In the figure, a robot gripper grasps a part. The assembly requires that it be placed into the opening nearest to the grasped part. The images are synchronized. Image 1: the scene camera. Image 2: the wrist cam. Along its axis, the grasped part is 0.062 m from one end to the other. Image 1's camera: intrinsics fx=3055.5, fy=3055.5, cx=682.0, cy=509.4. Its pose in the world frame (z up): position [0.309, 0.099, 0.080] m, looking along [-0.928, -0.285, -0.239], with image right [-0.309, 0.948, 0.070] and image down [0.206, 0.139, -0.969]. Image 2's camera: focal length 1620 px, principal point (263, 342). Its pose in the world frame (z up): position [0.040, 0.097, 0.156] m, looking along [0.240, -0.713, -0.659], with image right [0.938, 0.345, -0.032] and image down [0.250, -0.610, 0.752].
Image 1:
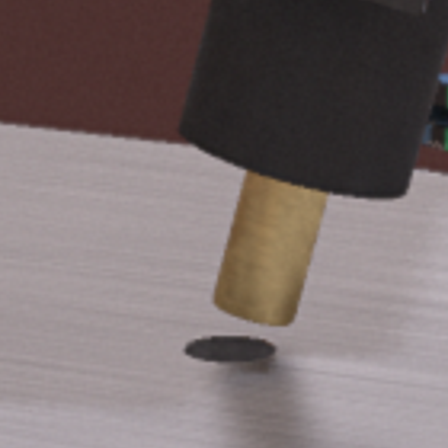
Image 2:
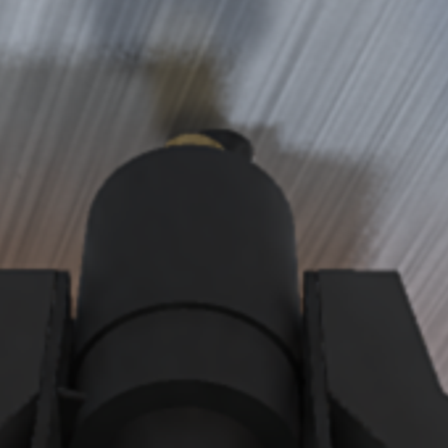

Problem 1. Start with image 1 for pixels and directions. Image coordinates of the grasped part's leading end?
(252, 311)
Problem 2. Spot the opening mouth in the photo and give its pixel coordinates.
(229, 349)
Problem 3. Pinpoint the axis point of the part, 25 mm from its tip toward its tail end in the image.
(326, 37)
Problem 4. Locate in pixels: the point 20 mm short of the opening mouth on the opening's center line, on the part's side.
(226, 122)
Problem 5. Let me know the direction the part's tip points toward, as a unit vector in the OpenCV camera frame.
[-0.29, 0.92, 0.27]
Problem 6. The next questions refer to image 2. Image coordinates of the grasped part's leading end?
(192, 163)
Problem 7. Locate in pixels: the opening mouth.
(216, 156)
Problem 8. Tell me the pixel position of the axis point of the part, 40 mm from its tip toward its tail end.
(186, 400)
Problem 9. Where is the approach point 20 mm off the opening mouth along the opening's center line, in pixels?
(226, 299)
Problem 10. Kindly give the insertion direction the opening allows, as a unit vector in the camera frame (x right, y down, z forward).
[-0.07, -0.77, 0.63]
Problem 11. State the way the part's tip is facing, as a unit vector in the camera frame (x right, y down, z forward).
[-0.02, -0.59, 0.81]
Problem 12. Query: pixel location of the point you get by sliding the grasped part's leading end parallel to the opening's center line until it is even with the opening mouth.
(191, 146)
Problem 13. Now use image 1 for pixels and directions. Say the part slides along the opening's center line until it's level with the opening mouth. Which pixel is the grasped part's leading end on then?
(253, 341)
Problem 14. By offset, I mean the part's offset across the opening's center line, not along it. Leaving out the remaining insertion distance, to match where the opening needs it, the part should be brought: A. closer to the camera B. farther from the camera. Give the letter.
A
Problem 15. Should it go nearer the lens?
Yes
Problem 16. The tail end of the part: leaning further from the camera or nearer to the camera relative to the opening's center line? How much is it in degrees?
Further, 1.0°
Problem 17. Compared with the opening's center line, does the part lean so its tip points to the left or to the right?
Left
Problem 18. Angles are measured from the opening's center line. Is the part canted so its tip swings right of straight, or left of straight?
Left
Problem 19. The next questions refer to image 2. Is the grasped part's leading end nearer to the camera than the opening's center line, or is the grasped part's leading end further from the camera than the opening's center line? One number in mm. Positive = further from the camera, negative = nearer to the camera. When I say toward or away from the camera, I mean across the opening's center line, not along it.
-2
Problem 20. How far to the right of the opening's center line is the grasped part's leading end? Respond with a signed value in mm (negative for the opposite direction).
-3
